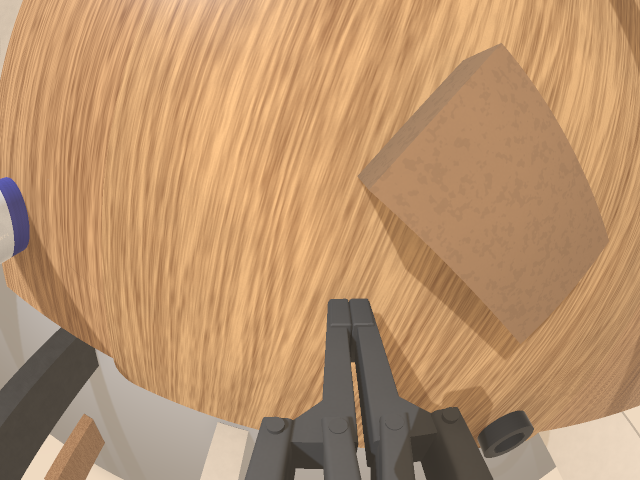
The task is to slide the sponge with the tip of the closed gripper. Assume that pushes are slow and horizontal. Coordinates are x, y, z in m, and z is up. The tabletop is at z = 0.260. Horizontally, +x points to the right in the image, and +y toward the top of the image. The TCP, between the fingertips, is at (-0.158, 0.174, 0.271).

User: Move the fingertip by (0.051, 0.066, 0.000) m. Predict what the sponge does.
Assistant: It slides, and turns clockwise by about 35° (seen from above).
